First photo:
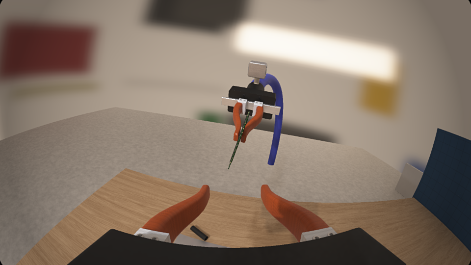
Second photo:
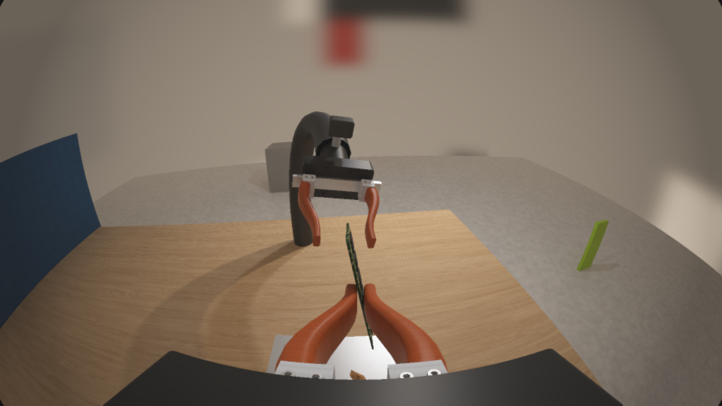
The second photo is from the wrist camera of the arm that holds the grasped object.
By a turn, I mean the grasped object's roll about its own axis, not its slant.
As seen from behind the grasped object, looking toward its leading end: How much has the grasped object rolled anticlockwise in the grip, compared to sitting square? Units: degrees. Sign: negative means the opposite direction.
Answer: 11

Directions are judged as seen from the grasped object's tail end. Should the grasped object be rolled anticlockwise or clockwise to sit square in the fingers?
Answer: clockwise

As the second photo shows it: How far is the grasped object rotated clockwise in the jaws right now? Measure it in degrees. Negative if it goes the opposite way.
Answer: -11

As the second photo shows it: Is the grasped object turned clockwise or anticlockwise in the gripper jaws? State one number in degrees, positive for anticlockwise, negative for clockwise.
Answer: 11
